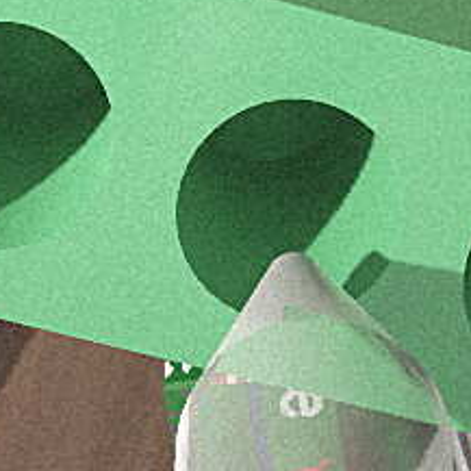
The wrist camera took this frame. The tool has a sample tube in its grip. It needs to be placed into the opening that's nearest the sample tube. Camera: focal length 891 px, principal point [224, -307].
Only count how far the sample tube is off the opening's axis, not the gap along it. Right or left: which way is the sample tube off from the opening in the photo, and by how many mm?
Left, 1 mm
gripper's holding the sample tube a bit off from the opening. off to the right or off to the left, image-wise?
to the left
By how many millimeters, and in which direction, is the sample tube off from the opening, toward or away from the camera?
5 mm away from the camera
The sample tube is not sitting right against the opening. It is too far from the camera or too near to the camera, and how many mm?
Too far from the camera, by 5 mm.
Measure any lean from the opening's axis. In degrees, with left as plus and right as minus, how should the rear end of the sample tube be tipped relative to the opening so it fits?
-2°
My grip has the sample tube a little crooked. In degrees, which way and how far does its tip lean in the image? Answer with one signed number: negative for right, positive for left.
-2°
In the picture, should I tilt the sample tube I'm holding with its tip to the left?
Yes
